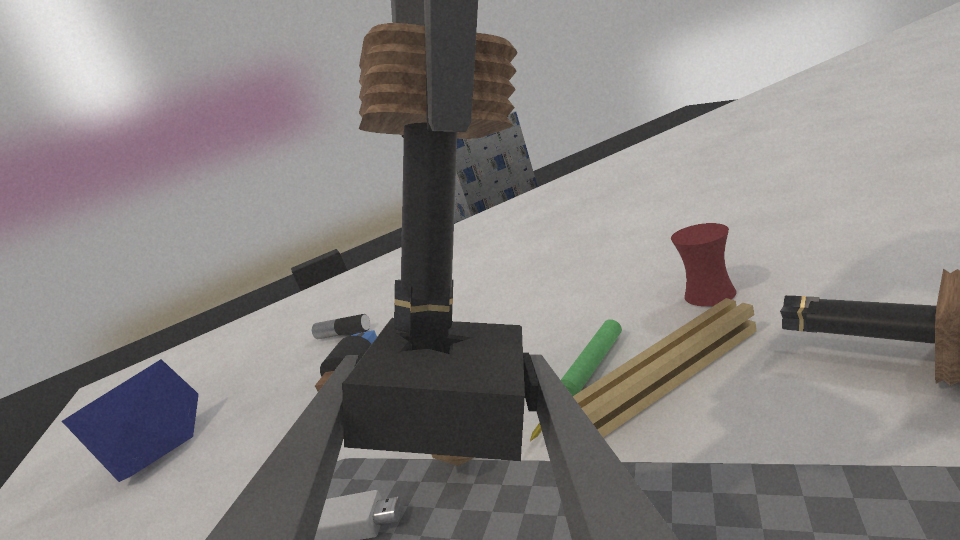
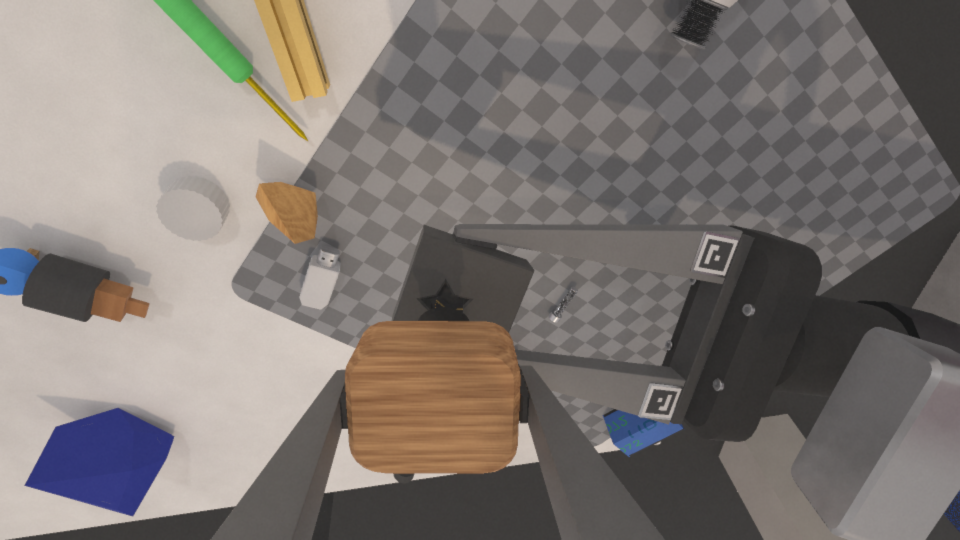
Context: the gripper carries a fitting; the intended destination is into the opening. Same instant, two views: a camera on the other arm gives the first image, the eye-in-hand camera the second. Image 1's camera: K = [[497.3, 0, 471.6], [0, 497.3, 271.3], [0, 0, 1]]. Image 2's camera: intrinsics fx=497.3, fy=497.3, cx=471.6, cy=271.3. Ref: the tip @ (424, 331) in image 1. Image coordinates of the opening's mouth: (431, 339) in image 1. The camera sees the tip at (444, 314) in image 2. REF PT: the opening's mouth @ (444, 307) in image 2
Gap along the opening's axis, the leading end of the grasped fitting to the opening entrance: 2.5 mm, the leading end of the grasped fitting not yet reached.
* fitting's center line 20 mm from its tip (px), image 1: (426, 255)
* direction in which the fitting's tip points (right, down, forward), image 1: [-0.04, 0.99, 0.15]
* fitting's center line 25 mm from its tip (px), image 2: (441, 341)
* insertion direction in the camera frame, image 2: [-0.09, -0.28, 0.96]
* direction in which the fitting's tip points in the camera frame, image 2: [-0.01, -0.26, 0.97]
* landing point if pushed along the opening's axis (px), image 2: (444, 312)
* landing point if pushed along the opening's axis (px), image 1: (424, 340)
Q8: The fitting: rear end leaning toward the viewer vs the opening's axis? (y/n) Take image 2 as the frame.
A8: yes
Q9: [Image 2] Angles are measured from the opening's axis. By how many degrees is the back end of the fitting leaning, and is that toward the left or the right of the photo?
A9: 4.1°, toward the left.
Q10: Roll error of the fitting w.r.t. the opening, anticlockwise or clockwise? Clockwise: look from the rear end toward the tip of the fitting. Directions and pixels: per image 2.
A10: anticlockwise
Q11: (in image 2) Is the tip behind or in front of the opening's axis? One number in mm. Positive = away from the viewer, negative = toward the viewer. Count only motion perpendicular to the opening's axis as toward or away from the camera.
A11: 1.9
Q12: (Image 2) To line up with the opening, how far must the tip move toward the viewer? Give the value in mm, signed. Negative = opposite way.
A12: 1.9
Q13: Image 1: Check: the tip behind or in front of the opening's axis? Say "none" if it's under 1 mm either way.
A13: none
